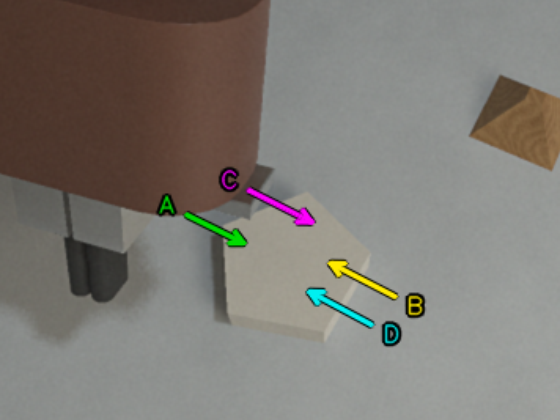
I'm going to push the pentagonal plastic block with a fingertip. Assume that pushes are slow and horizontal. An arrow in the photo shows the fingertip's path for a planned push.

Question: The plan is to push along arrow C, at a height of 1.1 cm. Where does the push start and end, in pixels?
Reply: From (249, 190) to (311, 221)

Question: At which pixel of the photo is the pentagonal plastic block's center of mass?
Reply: (291, 268)

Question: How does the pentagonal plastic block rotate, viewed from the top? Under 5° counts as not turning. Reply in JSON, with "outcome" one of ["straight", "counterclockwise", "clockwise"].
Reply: {"outcome": "clockwise"}
